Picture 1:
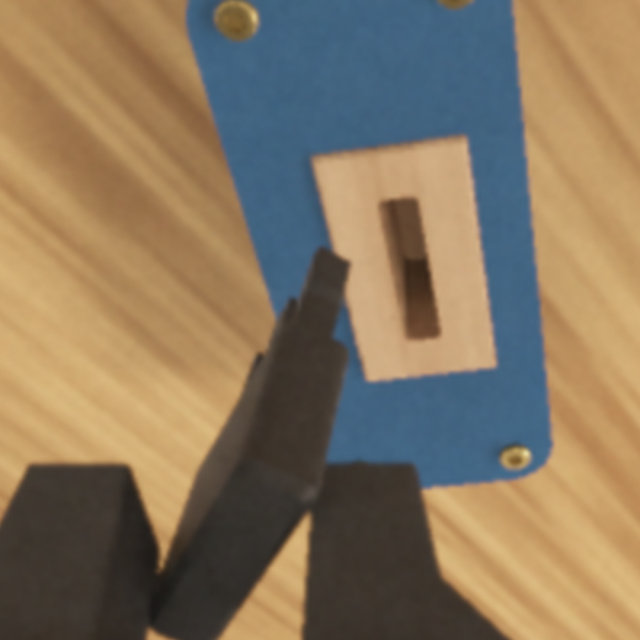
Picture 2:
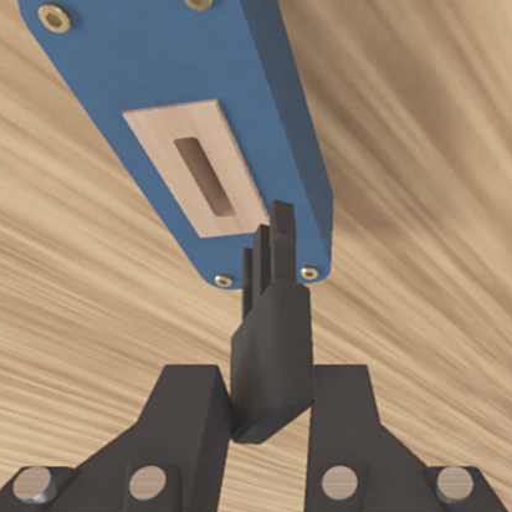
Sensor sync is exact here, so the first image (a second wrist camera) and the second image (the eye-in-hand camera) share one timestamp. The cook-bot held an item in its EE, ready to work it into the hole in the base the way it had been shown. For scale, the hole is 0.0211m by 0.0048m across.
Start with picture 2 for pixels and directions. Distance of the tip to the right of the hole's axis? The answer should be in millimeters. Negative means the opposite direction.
+12.4
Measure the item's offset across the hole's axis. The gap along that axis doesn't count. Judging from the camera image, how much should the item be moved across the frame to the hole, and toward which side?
12.4 mm toward the left
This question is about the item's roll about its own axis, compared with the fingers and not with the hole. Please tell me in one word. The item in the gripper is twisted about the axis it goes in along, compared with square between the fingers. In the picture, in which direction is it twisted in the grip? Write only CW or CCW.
CW
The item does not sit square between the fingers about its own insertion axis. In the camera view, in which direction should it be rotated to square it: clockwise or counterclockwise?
Counterclockwise
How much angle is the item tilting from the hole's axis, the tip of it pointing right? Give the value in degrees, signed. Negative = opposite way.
-6
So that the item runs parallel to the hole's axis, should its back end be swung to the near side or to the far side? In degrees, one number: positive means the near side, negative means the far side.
+3
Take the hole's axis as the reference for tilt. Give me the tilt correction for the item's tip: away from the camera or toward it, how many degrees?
Away from the camera, 3°
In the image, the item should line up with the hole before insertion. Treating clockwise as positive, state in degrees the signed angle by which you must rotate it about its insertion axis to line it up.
-37°
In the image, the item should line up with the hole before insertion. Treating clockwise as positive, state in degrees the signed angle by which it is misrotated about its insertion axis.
+37°
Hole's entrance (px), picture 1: (411, 273)
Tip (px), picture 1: (300, 314)
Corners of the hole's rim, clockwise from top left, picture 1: (375, 200), (418, 195), (442, 337), (405, 342)
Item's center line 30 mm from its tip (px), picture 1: (244, 498)
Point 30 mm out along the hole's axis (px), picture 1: (410, 452)
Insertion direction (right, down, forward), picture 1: [0.00, -0.69, 0.72]
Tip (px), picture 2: (266, 229)
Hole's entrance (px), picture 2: (207, 180)
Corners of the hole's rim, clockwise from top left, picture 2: (171, 139), (196, 136), (237, 215), (215, 217)
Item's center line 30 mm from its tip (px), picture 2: (268, 376)
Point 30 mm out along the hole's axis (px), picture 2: (182, 309)
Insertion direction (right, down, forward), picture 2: [0.00, -0.87, 0.49]
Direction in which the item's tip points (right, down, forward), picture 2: [-0.08, -0.91, 0.41]
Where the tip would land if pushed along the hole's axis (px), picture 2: (271, 188)
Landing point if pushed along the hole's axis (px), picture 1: (307, 258)
